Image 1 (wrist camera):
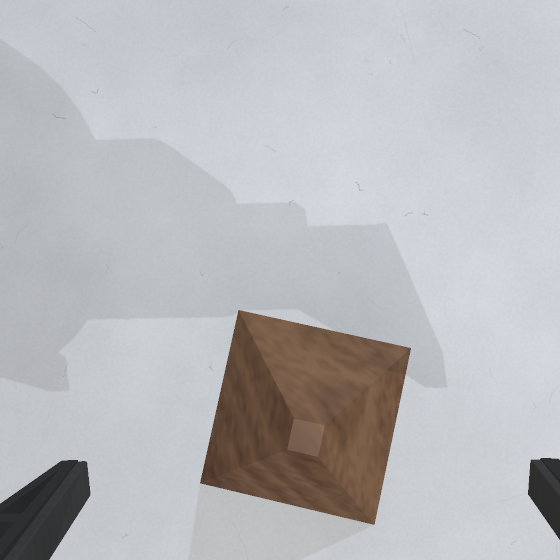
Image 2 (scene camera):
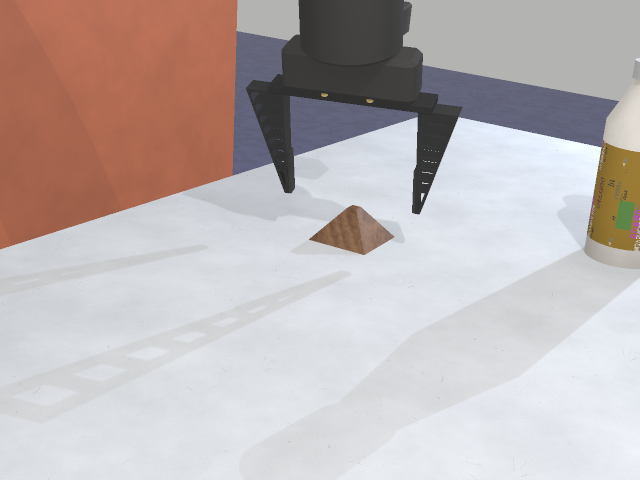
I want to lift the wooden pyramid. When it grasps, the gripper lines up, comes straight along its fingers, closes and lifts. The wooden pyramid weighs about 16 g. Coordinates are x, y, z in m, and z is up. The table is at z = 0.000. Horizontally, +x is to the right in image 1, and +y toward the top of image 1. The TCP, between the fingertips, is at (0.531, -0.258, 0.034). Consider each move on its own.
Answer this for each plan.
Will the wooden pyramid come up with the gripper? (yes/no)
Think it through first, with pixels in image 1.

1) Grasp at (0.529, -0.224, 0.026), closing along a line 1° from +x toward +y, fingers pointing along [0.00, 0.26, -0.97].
Open fingertips: (94, 327) and (500, 321)
Their height above the table: 0.026 m
Way in: clear.
Between the pads: nothing. They close 0.014 m to the side of it.
Answer: no

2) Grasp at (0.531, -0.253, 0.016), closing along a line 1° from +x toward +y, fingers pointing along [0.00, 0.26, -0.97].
Open fingertips: (117, 436) and (497, 434)
Their height above the table: 0.016 m
Way in: clear.
The fingers overlap it by 0.011 m from their tips.
They meet a corner or a slope.
That's too steep for friction to hold.
Answer: no
